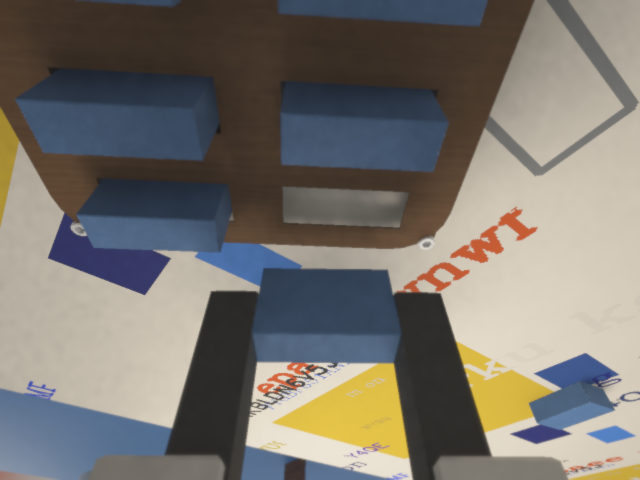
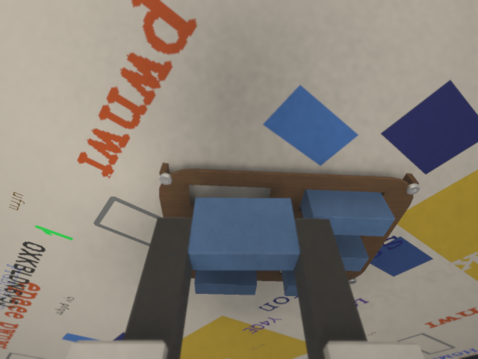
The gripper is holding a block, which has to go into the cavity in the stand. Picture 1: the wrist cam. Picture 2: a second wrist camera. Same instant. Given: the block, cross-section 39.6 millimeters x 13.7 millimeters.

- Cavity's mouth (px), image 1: (344, 210)
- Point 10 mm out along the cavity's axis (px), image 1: (345, 229)
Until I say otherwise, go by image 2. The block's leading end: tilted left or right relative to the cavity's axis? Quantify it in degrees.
Left, 0.1°
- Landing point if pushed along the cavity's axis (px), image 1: (324, 241)
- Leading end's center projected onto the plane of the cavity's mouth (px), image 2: (242, 177)
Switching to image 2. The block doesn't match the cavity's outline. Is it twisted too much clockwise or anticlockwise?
anticlockwise
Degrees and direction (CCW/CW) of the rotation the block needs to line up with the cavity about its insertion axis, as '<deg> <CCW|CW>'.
2.4 CW
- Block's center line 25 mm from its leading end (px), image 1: (326, 347)
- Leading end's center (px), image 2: (242, 207)
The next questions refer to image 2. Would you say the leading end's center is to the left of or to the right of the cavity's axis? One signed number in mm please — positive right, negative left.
6
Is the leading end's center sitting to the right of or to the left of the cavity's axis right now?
Right
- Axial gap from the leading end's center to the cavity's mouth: 20 mm
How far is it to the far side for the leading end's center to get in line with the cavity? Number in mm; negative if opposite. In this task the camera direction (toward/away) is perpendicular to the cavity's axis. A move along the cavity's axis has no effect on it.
15
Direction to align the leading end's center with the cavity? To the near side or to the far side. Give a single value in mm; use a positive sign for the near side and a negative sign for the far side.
-15
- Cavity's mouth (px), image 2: (229, 198)
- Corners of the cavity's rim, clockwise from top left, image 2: (188, 185), (271, 189), (267, 210), (190, 207)
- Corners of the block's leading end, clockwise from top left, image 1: (263, 267), (387, 268), (382, 297), (266, 296)
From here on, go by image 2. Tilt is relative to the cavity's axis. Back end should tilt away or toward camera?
toward
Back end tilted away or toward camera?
away
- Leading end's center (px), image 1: (325, 283)
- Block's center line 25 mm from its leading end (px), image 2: (243, 261)
